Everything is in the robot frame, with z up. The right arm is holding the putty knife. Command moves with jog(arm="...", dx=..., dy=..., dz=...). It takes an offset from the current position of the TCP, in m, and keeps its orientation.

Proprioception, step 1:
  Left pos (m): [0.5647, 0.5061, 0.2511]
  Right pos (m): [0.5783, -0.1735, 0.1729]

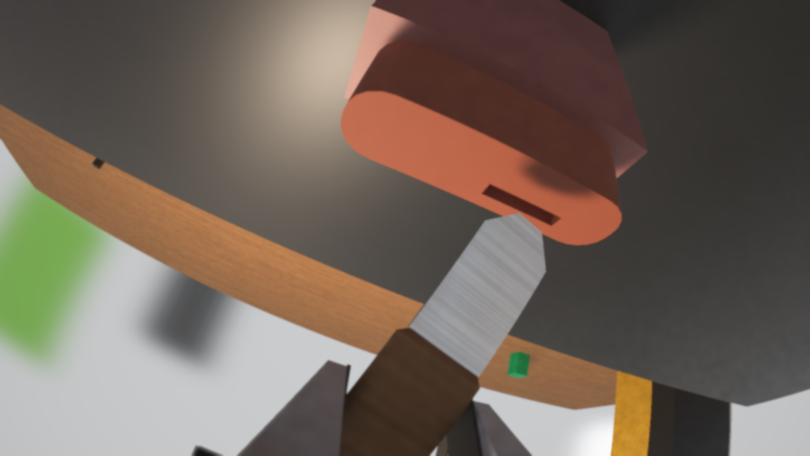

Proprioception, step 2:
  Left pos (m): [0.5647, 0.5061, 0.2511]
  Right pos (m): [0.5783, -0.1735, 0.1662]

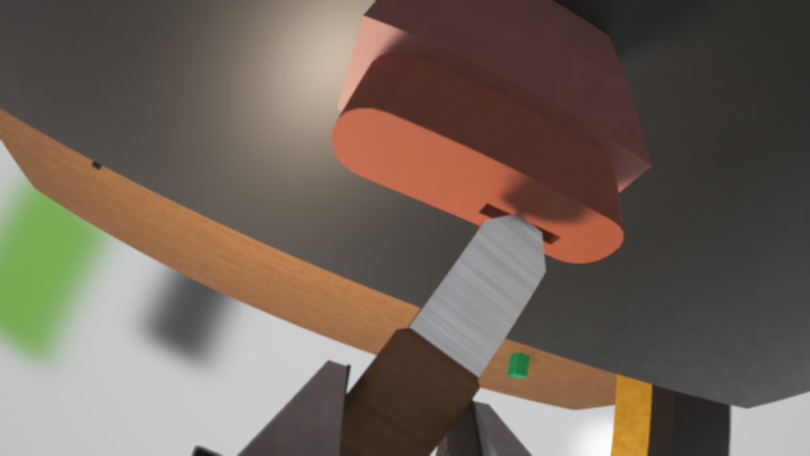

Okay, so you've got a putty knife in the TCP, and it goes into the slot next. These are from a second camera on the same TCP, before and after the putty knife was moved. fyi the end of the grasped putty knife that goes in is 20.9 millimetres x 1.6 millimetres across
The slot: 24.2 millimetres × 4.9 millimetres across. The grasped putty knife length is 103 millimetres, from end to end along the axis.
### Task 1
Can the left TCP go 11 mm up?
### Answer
jog(arm="left", dx=0.0000, dy=0.0000, dz=0.0110)
